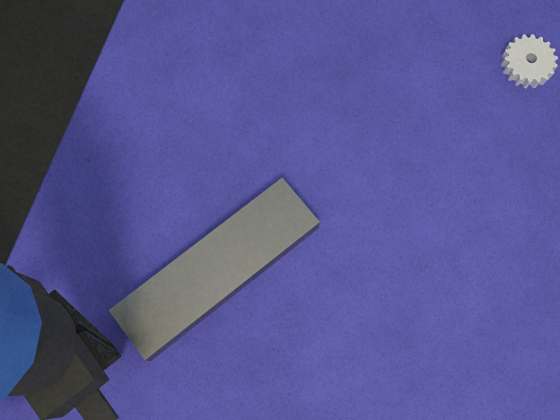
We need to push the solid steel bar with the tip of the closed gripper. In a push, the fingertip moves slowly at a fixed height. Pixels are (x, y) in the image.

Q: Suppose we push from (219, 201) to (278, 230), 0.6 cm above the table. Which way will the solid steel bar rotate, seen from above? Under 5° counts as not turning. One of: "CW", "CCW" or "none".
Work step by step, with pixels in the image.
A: In the image, it goes mostly right.
The center of mass is at (217, 267).
The push's line passes above the center of mass.
Pushing right, above the center of mass, turns it clockwise.
Answer: CW
